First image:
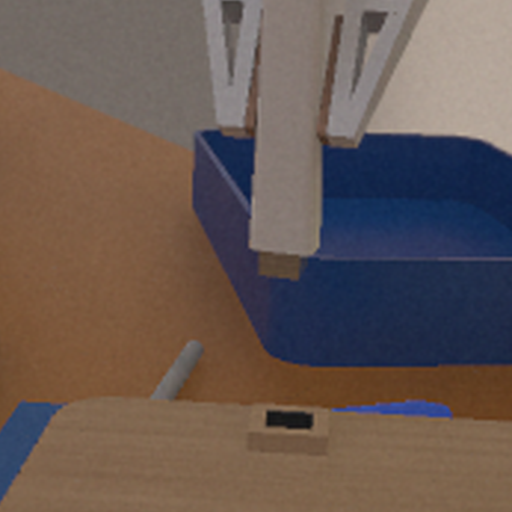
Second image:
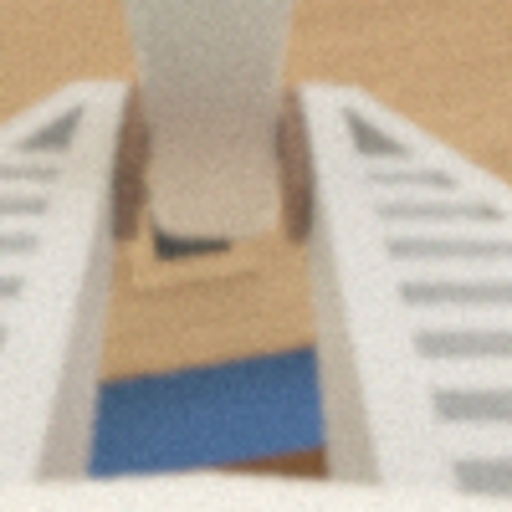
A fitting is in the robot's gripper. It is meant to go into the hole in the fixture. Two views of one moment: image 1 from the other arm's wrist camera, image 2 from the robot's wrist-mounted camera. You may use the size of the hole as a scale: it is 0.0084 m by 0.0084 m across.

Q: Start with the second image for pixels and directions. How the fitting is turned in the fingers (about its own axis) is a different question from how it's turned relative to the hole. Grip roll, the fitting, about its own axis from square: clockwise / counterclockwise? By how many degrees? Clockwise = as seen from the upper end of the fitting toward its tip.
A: 0°

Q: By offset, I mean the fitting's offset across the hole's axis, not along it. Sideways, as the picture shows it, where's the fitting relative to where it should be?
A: Too far right

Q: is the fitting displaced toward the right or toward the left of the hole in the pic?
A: toward the right

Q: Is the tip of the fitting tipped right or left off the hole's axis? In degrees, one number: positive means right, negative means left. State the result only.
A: +1

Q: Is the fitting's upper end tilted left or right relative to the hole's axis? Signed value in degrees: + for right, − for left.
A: -1

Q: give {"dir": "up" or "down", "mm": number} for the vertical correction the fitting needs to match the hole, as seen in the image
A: {"dir": "up", "mm": 2}

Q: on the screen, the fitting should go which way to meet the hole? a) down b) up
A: b

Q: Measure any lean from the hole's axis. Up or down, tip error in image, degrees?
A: Down 6°

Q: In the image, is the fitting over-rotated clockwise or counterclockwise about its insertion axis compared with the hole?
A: clockwise

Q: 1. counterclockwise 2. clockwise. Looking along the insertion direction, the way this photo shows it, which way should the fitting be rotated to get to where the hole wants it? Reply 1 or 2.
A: 1
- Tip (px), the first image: (283, 270)
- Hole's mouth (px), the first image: (289, 419)
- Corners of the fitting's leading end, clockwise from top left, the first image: (268, 261), (308, 266), (299, 280), (258, 275)
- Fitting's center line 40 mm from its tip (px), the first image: (293, 47)
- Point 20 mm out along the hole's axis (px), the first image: (295, 316)
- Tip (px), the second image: (215, 203)
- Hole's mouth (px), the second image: (187, 219)
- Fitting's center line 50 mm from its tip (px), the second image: (210, 32)
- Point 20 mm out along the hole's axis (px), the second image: (186, 195)
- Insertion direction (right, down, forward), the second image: [-0.03, 0.19, 0.98]
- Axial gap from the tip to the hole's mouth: 28 mm
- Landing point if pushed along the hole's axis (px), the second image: (213, 234)
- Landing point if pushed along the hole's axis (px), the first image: (276, 414)

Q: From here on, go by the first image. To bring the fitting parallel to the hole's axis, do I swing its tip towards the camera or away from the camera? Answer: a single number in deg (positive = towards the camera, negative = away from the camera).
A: +6

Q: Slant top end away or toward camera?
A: away
